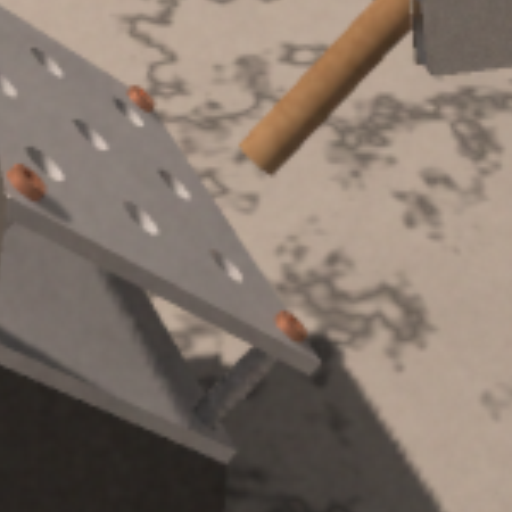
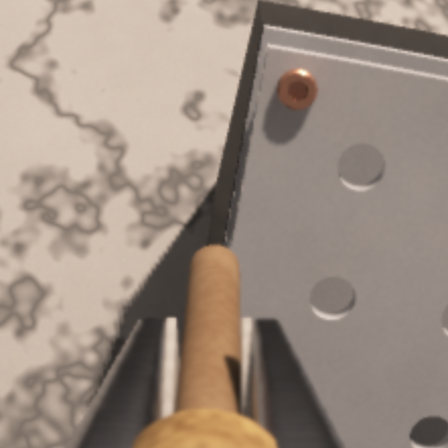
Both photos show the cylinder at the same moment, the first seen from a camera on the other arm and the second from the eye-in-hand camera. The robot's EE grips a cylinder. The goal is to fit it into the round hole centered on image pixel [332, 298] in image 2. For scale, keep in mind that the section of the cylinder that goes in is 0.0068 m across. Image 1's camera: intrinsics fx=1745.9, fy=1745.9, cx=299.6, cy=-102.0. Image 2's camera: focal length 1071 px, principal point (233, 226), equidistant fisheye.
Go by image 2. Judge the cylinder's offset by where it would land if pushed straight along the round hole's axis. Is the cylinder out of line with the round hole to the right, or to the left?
left

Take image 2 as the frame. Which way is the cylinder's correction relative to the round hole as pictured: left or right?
Right

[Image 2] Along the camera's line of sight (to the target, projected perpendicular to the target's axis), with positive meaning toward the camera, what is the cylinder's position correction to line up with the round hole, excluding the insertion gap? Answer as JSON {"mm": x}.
{"mm": -17}

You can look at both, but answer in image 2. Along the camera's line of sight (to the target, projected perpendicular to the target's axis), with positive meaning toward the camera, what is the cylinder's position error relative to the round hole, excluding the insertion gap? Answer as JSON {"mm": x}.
{"mm": 17}
